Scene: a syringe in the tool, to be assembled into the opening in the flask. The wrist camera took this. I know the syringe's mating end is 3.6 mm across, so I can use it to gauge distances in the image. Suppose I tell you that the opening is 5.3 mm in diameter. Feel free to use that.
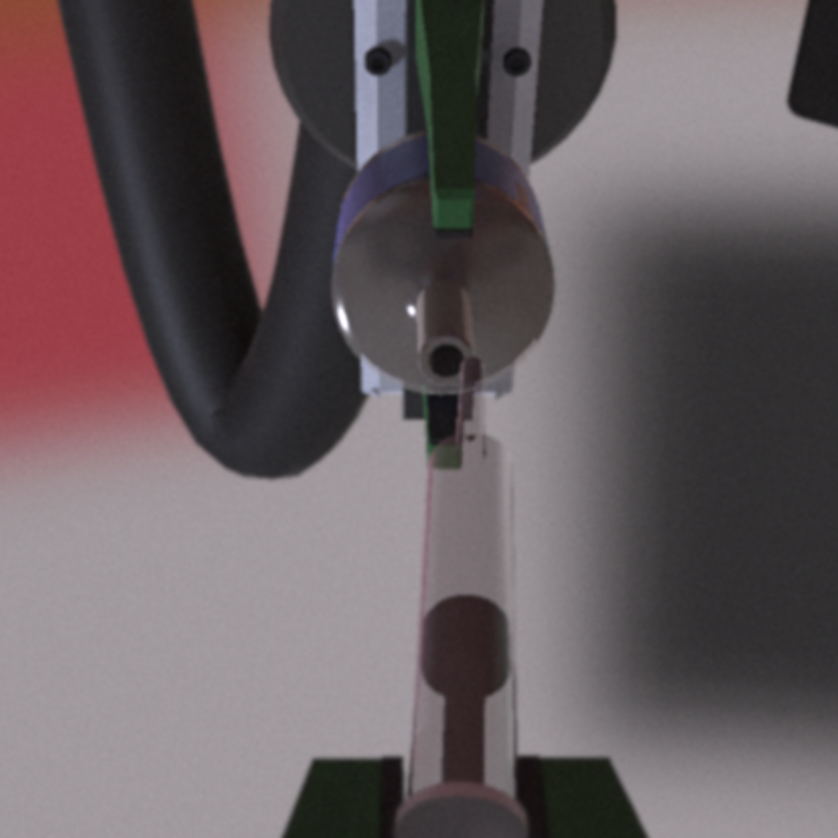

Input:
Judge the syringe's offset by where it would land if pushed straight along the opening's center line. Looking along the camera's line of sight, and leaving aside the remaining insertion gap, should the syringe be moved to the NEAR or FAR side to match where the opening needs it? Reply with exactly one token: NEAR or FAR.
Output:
FAR
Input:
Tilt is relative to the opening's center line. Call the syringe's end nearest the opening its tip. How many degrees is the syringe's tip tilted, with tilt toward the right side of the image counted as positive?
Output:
3°
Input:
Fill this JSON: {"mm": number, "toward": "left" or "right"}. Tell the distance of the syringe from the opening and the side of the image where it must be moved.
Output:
{"mm": 3.5, "toward": "left"}
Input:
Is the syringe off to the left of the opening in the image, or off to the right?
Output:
It's off to the right.
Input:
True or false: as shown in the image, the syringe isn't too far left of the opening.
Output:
True
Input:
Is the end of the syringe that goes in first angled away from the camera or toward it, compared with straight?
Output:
toward
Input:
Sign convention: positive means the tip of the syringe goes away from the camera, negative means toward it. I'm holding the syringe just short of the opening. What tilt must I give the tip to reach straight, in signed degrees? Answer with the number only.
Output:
6
